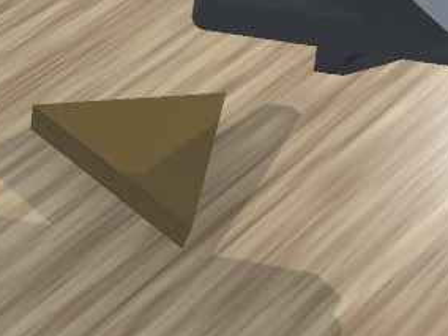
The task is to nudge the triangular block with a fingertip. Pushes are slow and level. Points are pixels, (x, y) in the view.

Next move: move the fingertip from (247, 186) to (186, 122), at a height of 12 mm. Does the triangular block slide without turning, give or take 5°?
No.
